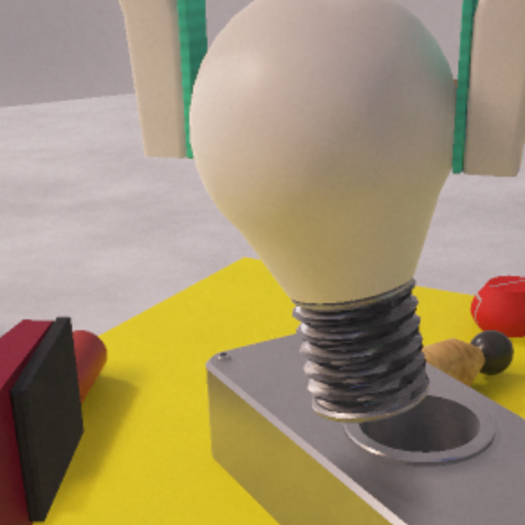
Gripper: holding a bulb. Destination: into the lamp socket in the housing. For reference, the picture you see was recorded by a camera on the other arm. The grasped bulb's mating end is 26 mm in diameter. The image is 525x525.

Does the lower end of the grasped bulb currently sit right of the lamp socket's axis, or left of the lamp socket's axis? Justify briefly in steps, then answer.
Bottom at (370, 397), lamp socket at (418, 421)
Gap along the axis ≈ 10.3 mm
Pushed straight in, it lands at (369, 440)
Its miss has a component of 48.3 px left
Scale that way ≈ 4.55 px/mm
Offset = 48.3 / 4.55 = 10.6 mm
=> Left
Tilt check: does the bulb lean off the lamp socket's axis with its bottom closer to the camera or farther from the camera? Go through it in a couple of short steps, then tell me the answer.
If it were straight, the bulb would be seen about 63° from end-on
It's seen about 66° from end-on
Its rear end leans 66 - 63 = 3° farther from the camera, so its bottom points closer to the camera
=> Closer
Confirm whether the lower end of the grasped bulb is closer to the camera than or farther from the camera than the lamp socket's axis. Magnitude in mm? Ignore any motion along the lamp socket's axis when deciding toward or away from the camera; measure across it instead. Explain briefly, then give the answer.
Bottom at (370, 397), lamp socket at (418, 421)
Gap along the axis ≈ 10.3 mm
Pushed straight in, it lands at (369, 440)
Its miss has a component of 20.8 px closer to the camera
Scale that way ≈ 2.2 px/mm
Offset = 20.8 / 2.2 = 9.5 mm
=> Closer, 9.5 mm
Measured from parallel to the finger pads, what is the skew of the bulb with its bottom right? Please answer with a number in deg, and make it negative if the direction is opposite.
11
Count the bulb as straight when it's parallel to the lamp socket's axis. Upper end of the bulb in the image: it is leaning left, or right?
left
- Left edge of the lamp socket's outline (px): (358, 419)
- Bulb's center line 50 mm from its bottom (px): (330, 161)
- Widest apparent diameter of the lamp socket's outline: 122 px
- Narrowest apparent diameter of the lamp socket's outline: 58 px
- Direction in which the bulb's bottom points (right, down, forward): [0.19, 0.90, 0.38]
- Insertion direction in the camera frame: [0.02, 0.89, 0.45]
